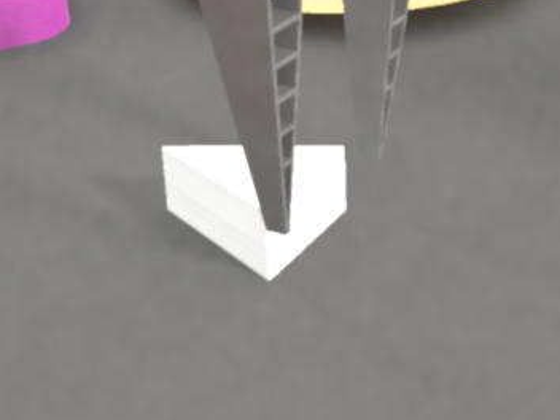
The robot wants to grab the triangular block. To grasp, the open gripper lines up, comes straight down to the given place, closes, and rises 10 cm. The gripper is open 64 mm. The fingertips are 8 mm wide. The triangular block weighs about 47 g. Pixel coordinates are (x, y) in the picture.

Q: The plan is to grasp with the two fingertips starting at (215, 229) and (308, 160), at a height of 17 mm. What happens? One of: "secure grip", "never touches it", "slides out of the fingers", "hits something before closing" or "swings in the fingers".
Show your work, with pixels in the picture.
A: Way in: clear.
The fingers overlap it by 11 mm from their tips.
Width at the pads: 46 mm
Once gripped, the pads press on it about 25° from head-on.
Weight: about 47 g
Center of mass: (258, 199), 2 mm horizontally from the middle of where it's gripped
The pads can hold that.
Answer: secure grip
